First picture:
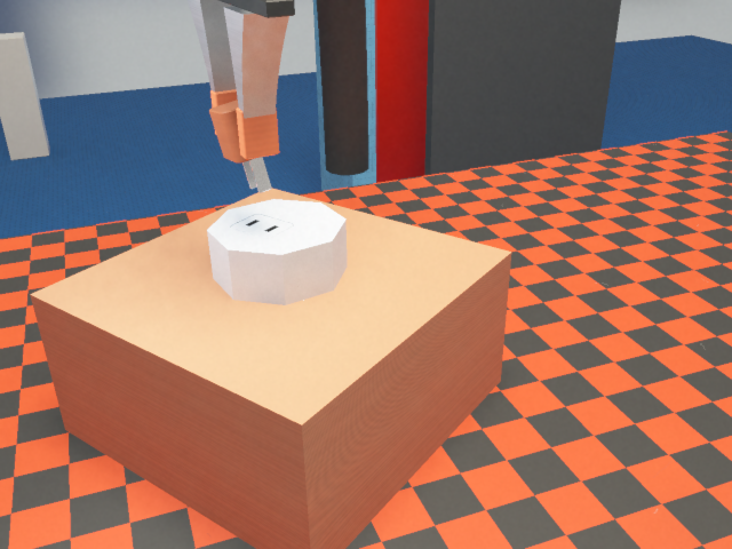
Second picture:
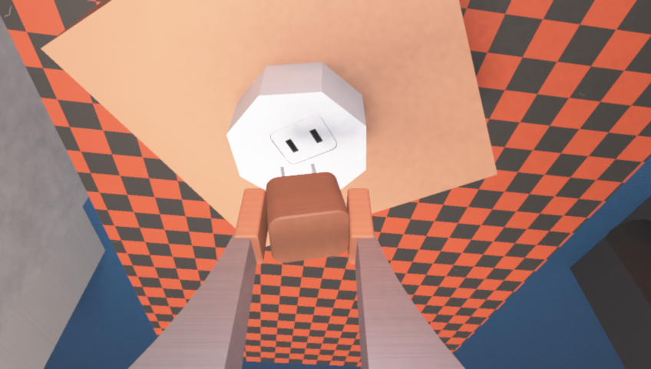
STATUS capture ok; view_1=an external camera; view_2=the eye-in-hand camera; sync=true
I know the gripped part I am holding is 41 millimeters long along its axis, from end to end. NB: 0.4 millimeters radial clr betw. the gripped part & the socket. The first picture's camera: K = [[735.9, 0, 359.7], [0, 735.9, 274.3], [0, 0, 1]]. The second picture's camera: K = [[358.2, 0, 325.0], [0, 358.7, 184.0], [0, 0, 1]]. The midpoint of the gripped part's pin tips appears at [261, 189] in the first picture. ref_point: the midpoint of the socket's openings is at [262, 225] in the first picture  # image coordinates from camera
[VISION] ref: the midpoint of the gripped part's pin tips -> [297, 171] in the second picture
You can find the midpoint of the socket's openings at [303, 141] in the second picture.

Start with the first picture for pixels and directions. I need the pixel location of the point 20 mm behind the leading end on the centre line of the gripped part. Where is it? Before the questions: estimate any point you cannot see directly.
[248, 148]
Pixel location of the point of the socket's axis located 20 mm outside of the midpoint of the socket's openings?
[258, 187]
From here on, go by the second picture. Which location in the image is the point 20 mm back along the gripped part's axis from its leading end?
[303, 199]
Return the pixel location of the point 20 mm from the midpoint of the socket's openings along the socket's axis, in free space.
[301, 170]
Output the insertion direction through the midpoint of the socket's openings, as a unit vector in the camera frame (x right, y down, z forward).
[0.00, -0.70, 0.71]
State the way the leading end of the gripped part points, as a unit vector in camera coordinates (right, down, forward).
[-0.17, -0.57, 0.80]
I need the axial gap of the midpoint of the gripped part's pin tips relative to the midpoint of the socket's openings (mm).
19.8
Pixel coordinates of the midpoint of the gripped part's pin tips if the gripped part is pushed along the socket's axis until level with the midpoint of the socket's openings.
[300, 141]
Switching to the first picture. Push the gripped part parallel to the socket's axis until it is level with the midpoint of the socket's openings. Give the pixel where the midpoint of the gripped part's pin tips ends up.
[264, 226]
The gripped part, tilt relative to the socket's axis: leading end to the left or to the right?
right
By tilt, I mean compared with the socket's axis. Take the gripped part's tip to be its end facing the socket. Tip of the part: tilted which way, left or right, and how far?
12° to the right
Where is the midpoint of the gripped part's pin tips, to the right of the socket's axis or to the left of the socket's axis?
right
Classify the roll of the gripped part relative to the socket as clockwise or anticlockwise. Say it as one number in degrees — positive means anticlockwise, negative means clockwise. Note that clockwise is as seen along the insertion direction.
-27
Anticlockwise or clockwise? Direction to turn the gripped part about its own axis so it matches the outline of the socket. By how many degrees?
27° anticlockwise
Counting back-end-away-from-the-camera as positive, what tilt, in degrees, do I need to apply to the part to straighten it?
-6 degrees
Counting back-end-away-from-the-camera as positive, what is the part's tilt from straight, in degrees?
6 degrees
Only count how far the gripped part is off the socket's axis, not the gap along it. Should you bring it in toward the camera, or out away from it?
Out away from it
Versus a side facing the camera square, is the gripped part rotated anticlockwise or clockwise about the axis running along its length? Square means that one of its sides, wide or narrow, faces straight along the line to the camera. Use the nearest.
anticlockwise
